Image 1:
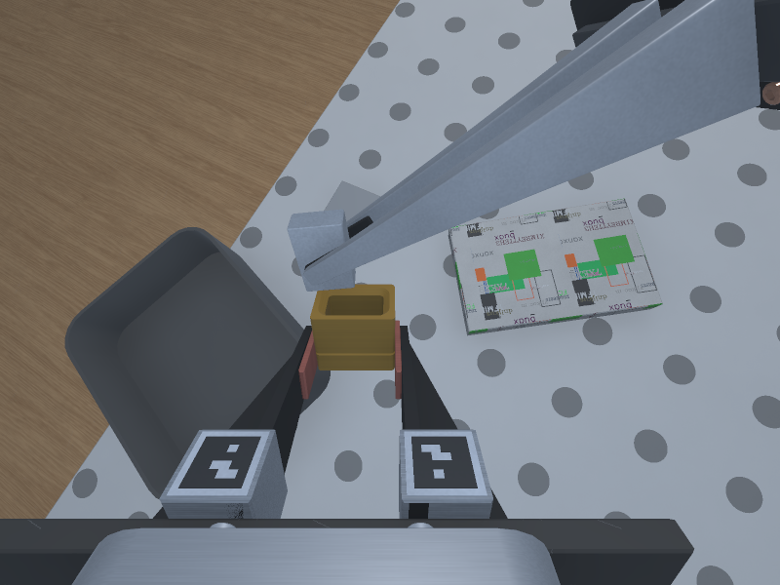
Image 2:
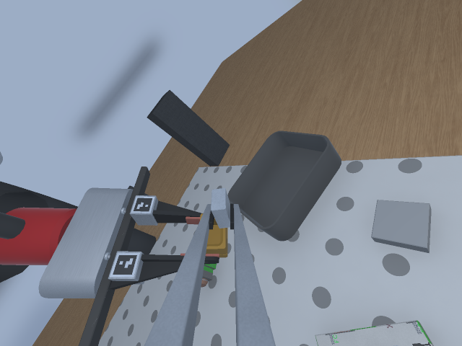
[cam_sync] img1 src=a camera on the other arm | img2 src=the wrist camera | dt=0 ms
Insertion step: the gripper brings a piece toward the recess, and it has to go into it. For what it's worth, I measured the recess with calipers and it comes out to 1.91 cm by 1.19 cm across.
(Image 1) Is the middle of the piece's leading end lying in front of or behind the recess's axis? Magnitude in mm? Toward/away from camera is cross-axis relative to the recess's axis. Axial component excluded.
11.0 mm behind

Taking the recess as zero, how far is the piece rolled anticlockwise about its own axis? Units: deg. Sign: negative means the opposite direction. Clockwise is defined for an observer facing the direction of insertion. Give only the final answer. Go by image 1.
1

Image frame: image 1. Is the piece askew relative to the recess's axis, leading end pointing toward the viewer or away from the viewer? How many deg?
6 degrees away

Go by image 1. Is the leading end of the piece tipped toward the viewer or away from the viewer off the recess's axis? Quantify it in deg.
6 degrees away

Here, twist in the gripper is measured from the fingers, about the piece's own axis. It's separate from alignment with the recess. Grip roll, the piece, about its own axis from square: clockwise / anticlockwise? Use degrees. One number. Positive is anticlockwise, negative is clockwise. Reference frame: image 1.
1
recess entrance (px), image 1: (354, 300)
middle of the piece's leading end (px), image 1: (331, 281)
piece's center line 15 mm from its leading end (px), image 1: (322, 246)
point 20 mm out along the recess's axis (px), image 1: (351, 247)
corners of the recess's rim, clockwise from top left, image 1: (328, 290), (383, 290), (383, 311), (323, 311)
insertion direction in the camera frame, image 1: [0.00, 0.82, 0.58]
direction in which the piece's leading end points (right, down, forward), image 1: [0.09, 0.75, 0.66]
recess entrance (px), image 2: (212, 230)
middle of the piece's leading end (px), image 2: (225, 217)
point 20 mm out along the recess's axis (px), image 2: (208, 218)
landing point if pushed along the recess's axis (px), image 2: (225, 218)
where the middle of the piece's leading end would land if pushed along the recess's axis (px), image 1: (332, 284)

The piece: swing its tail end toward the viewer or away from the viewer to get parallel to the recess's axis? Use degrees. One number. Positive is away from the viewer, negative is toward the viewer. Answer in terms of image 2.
-6

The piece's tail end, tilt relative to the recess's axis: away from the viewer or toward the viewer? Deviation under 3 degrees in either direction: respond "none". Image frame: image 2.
away
